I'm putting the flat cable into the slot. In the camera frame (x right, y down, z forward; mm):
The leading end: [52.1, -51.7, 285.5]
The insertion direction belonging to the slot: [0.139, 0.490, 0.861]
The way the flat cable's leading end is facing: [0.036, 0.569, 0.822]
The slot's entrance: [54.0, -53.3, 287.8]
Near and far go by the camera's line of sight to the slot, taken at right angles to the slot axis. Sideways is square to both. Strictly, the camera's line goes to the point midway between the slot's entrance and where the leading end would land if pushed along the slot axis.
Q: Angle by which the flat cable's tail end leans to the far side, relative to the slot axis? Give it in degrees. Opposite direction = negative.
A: 6
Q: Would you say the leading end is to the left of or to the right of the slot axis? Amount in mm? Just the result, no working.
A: 1 mm left
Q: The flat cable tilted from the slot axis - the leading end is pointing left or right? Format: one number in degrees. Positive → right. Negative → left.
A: -5
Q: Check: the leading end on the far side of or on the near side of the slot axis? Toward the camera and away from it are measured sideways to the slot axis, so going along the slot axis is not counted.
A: near side
